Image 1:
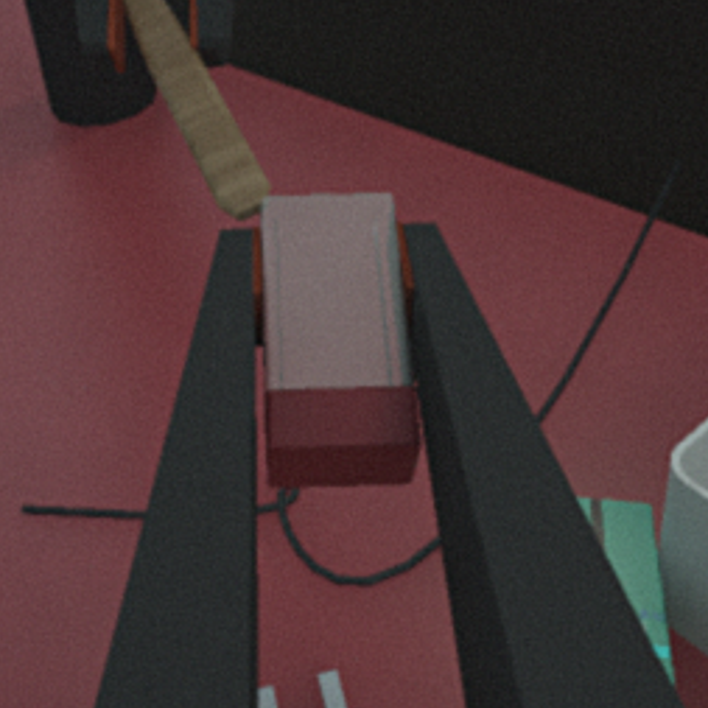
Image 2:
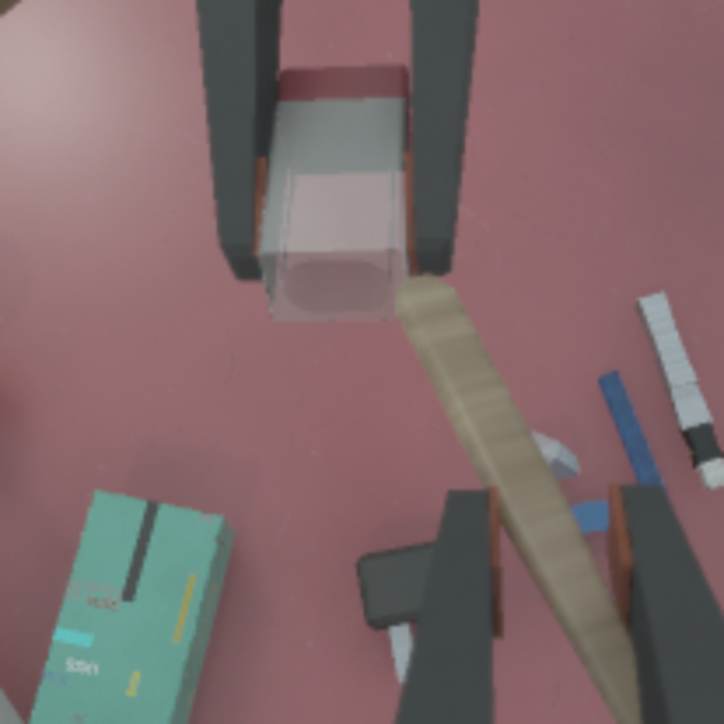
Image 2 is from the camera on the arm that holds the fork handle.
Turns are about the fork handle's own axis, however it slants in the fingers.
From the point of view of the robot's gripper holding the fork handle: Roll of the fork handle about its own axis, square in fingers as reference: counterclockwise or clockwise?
clockwise
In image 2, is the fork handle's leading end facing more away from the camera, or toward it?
away
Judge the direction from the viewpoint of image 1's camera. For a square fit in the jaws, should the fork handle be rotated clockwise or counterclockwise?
clockwise
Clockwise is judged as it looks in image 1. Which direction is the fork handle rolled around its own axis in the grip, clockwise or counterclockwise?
counterclockwise
